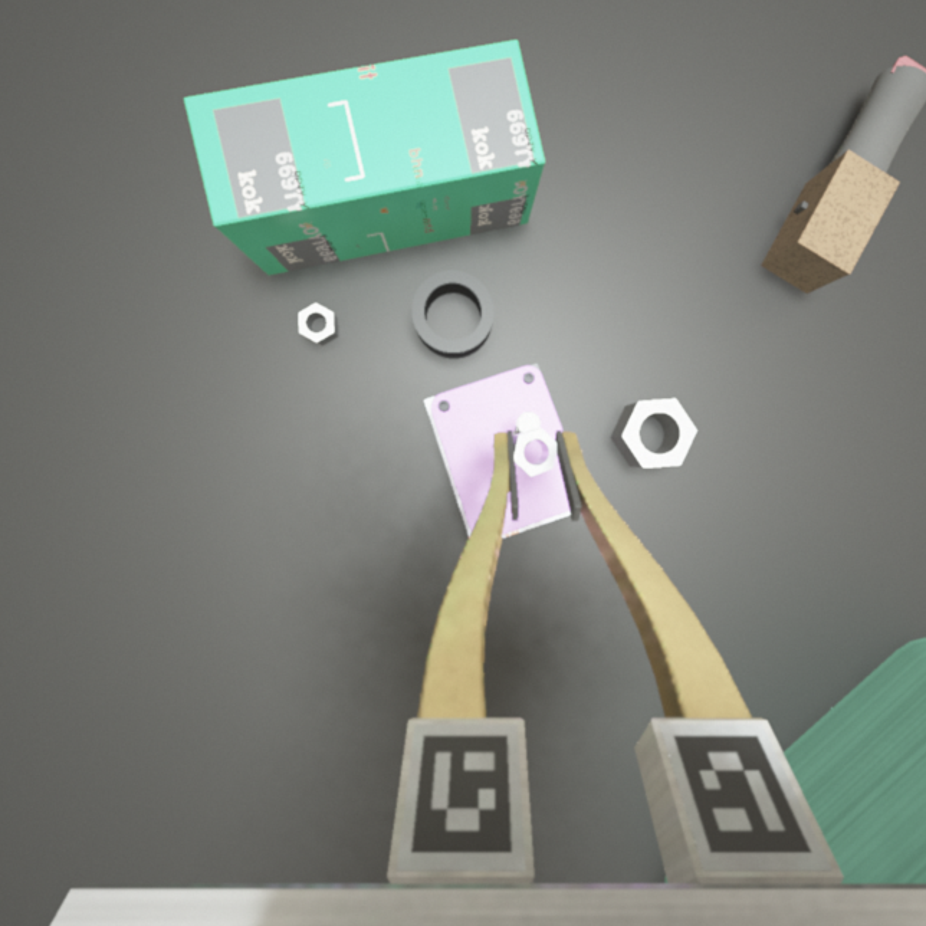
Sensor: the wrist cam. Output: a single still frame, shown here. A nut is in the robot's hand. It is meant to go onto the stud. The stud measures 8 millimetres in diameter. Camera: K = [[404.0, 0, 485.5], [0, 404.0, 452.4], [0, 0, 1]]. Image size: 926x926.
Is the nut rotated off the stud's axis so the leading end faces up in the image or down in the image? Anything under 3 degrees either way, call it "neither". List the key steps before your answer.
Leading end at (529, 451)
10 mm back along its center line: (539, 452)
If it were straight, that would be at (532, 445)
The difference has a component of 6.4 px down in the image
At about 3.32 px/mm, that's 6.4 / 3.32 = 1.9 mm
Its tail end leans asin(1.9 / 10) = 11° that way, so its leading end points up in the image
Final answer: up
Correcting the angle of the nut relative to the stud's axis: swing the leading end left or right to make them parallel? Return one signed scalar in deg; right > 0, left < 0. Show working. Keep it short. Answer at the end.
Leading end at (529, 451)
10 mm back along its center line: (539, 452)
If it were straight, that would be at (532, 445)
The difference has a component of 7.1 px right
At about 3.36 px/mm, that's 7.1 / 3.36 = 2.1 mm
Its tail end leans asin(2.1 / 10) = 12° that way, so its leading end points left
Final answer: +12
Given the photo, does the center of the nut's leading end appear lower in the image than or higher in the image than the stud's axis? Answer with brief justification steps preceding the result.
Leading end at (529, 451), stud at (528, 422)
Gap along the axis ≈ 3.9 mm
Pushed straight on, it lands at (528, 453)
Its miss has a component of 30.5 px down in the image
Scale that way ≈ 2.95 px/mm
Offset = 30.5 / 2.95 = 10.3 mm
Final answer: lower
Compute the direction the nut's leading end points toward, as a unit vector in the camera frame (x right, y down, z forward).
[-0.21, -0.04, 0.98]
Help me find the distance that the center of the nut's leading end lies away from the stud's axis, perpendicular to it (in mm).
10.4
